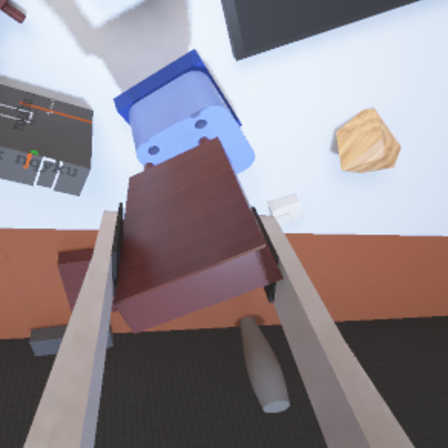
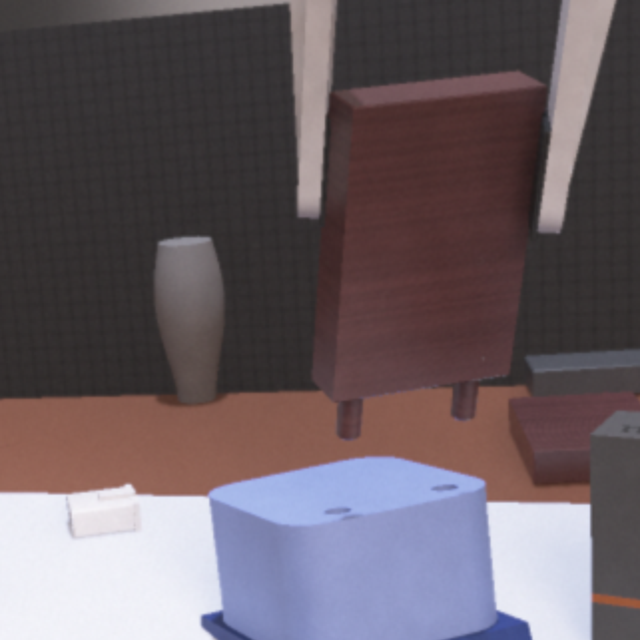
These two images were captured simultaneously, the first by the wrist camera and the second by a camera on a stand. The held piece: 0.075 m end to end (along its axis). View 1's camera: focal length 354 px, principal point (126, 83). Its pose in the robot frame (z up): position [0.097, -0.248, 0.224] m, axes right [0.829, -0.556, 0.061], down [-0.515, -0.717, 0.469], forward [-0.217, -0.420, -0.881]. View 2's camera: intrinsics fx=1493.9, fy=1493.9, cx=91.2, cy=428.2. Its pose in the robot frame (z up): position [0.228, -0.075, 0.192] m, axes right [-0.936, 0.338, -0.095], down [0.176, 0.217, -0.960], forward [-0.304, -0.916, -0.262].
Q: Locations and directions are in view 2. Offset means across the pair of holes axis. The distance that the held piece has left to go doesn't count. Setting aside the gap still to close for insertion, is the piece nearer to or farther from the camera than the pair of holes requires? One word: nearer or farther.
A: nearer
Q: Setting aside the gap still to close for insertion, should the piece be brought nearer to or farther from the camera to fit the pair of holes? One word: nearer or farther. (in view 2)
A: farther
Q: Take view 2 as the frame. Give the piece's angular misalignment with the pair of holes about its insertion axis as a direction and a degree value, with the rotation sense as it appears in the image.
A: clockwise 5 deg
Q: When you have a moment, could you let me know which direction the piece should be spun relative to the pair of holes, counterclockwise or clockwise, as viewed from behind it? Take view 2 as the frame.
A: Counterclockwise
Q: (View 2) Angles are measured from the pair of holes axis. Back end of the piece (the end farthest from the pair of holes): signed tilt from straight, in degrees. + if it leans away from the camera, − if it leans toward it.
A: -19°
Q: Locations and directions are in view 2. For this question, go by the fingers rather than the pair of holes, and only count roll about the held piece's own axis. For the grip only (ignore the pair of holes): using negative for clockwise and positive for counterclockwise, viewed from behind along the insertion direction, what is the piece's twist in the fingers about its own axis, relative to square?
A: 28°
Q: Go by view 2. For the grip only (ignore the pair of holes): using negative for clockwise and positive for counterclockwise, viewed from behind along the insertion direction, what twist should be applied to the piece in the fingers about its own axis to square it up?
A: -28°
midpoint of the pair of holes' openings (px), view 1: (176, 137)
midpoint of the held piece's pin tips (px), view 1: (176, 154)
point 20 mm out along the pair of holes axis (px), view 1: (187, 167)
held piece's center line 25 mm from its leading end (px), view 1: (180, 184)
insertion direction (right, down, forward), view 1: [-0.12, -0.54, 0.83]
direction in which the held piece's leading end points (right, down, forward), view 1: [0.07, -0.26, 0.96]
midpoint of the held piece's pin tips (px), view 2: (405, 426)
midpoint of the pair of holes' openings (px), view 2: (391, 499)
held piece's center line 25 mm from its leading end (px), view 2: (415, 322)
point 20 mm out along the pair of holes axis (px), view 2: (382, 411)
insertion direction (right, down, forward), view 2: [0.13, 0.98, 0.16]
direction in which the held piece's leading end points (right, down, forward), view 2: [0.02, 0.87, 0.50]
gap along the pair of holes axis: 18 mm
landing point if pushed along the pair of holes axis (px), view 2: (413, 503)
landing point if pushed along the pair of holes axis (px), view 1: (167, 129)
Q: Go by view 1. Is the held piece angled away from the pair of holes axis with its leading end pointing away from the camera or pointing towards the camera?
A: away
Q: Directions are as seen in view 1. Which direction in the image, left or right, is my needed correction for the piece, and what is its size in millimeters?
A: Right, 3 mm
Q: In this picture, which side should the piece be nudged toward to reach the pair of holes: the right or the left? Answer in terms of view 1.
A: It should be nudged toward the right.
